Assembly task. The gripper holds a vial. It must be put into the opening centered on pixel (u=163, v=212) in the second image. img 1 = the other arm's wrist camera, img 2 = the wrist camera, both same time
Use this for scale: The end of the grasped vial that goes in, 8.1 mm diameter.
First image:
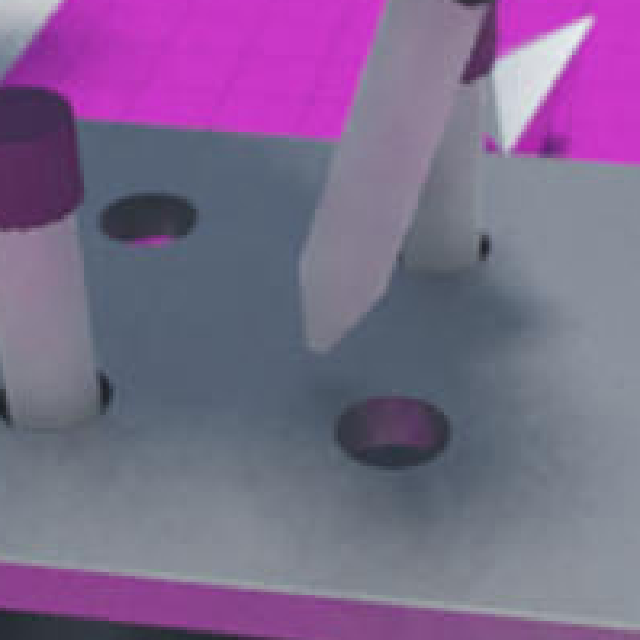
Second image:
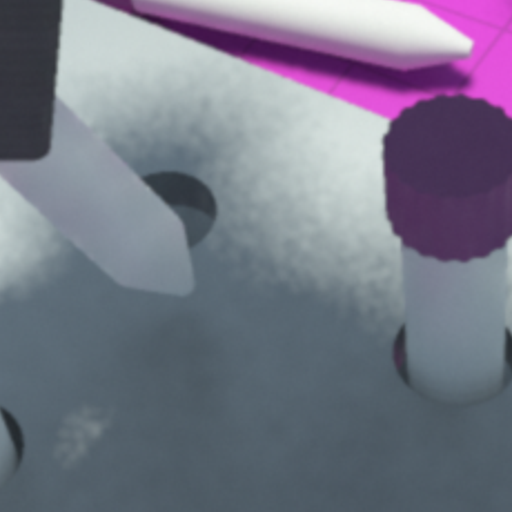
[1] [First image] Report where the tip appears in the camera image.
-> (317, 347)
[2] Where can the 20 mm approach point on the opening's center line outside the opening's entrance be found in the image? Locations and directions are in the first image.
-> (392, 242)
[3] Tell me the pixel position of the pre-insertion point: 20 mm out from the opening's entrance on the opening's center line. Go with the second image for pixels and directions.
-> (132, 79)
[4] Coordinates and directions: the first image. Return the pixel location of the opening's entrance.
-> (393, 431)
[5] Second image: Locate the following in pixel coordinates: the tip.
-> (185, 286)
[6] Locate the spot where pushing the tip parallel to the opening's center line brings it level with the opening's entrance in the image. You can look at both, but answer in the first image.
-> (318, 372)
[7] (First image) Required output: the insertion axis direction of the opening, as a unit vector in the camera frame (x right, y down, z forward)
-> [-0.03, 0.79, 0.61]
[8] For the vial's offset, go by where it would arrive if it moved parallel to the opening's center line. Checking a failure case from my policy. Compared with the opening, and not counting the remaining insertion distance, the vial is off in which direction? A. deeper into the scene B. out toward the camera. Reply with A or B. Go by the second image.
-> B
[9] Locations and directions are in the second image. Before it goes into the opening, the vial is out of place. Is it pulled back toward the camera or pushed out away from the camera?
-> Pulled back
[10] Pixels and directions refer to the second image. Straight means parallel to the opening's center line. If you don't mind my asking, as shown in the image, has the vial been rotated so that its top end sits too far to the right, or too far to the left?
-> Its top end sits 22° too far to the left.
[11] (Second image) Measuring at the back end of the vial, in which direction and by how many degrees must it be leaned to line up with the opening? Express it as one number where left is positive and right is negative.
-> -22°
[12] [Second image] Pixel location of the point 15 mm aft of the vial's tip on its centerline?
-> (100, 205)
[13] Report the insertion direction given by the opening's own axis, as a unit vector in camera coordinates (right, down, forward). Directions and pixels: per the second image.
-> [0.25, 0.65, 0.72]
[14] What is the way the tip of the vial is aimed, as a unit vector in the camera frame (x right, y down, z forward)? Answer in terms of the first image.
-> [-0.33, 0.85, 0.40]
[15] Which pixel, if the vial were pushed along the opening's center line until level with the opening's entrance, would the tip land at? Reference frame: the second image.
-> (189, 303)
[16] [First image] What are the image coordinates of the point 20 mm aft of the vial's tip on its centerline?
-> (385, 150)
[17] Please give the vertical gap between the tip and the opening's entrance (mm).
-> 3
